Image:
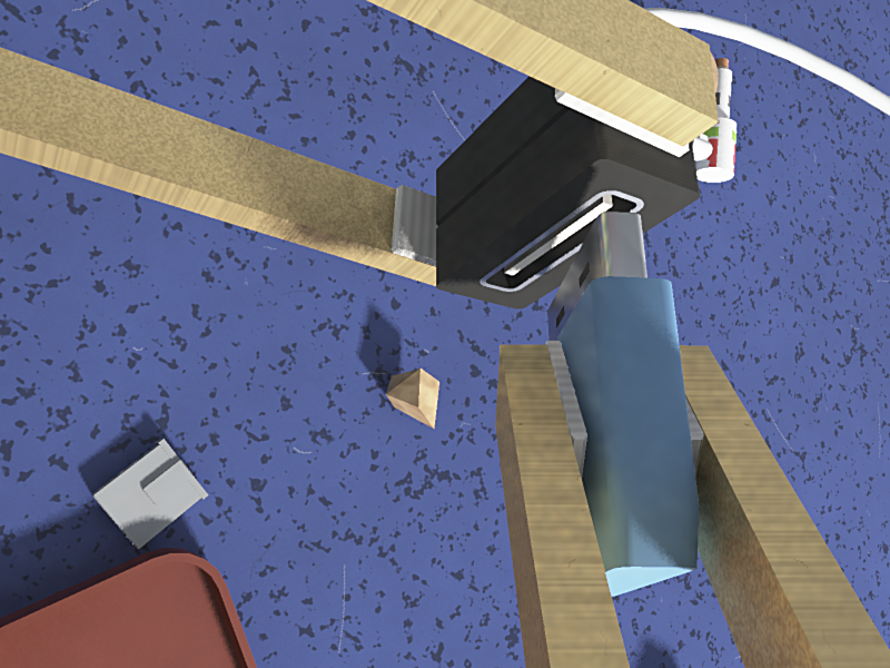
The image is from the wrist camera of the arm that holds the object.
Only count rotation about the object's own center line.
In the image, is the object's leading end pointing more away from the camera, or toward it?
away

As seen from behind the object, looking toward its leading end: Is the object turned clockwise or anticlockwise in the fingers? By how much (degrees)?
clockwise, 4°
